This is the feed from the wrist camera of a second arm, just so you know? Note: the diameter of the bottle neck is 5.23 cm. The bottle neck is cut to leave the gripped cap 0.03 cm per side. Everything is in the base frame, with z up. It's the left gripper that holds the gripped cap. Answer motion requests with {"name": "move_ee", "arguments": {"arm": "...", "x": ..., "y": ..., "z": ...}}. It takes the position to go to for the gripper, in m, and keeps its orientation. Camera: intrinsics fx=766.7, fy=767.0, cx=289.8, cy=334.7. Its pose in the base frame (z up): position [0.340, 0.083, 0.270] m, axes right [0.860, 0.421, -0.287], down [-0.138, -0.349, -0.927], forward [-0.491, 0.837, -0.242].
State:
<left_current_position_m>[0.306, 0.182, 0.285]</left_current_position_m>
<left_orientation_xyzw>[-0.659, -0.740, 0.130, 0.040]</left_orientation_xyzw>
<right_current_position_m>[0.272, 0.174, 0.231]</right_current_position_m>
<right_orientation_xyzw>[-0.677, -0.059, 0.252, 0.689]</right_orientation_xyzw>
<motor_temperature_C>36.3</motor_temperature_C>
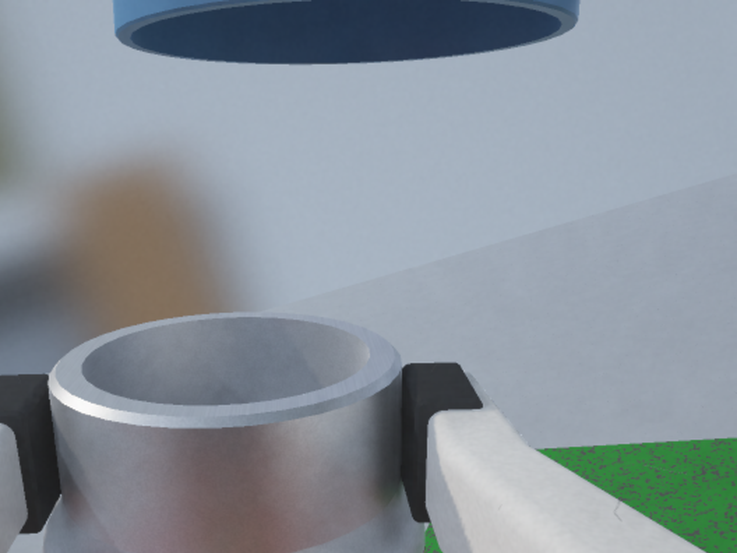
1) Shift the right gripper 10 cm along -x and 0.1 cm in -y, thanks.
{"name": "move_ee", "arguments": {"arm": "right", "x": 0.172, "y": 0.173, "z": 0.231}}

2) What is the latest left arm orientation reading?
[-0.659, -0.740, 0.130, 0.040]

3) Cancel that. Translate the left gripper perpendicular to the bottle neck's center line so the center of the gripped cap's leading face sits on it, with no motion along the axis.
{"name": "move_ee", "arguments": {"arm": "left", "x": 0.288, "y": 0.181, "z": 0.290}}
